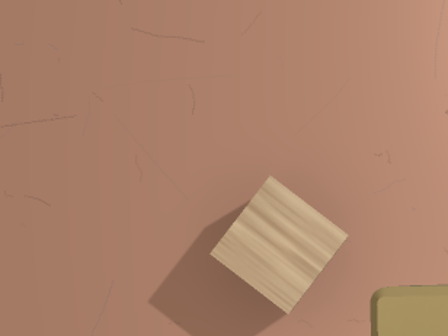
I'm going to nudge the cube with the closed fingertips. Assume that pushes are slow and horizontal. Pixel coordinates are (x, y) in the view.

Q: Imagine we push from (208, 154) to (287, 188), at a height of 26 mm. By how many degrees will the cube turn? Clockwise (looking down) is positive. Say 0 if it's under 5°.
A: 23
